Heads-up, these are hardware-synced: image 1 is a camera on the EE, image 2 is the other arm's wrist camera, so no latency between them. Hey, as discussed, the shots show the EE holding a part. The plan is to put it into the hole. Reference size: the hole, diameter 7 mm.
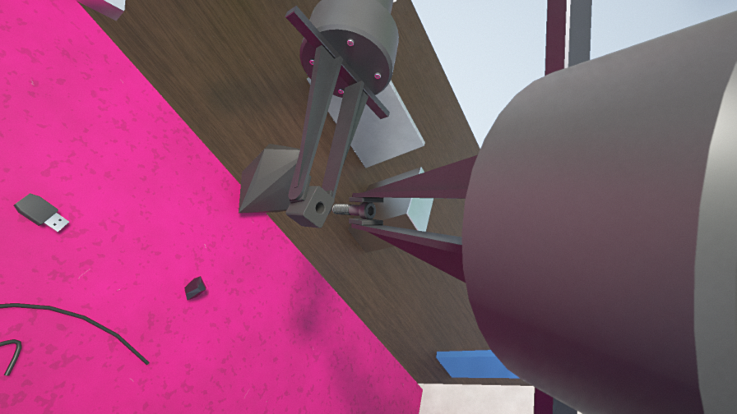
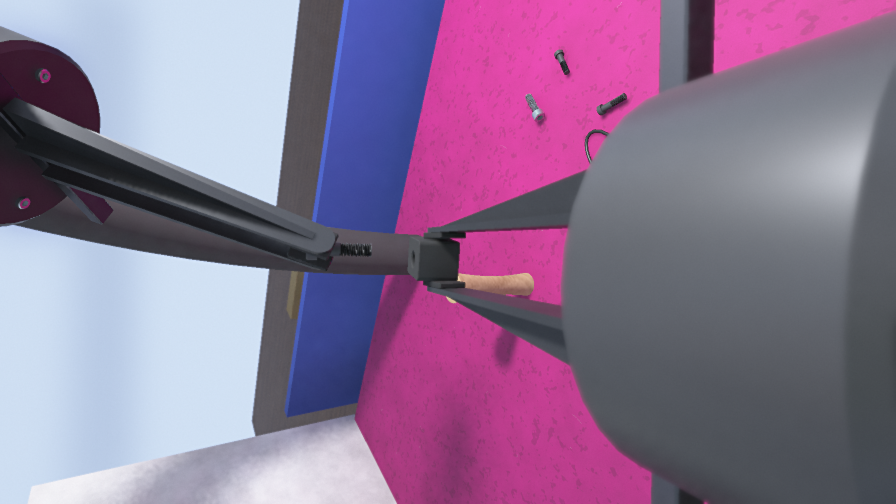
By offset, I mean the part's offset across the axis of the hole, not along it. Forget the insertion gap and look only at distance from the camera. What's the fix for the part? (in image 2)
Move it toward the camera.

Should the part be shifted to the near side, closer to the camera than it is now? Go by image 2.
Yes

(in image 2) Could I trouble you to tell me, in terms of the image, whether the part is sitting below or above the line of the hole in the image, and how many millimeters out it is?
Above, 4 mm
